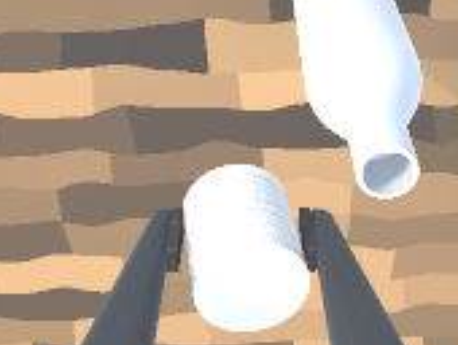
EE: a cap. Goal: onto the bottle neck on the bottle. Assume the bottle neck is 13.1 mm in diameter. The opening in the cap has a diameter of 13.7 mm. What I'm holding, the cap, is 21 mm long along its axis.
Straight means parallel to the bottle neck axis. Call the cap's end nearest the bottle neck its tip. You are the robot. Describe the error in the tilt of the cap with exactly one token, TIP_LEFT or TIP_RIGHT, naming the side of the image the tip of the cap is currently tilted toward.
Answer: TIP_LEFT
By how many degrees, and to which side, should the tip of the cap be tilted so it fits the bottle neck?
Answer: 7.4° to the right
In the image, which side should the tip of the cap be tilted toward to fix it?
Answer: Right
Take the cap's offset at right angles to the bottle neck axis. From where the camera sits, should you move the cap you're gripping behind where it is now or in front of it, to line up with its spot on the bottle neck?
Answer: Behind
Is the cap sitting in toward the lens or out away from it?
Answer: in
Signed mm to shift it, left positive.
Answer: -29.7 mm
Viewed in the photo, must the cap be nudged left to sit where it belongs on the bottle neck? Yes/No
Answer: No
